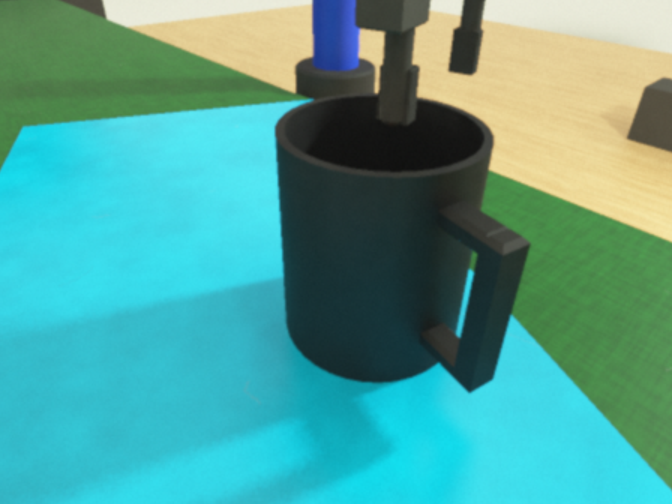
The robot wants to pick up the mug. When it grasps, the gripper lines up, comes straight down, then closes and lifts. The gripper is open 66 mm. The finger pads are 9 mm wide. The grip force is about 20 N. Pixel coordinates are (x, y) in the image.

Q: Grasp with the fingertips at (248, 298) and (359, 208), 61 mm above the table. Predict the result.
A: It's held firmly, and lifts cleanly.
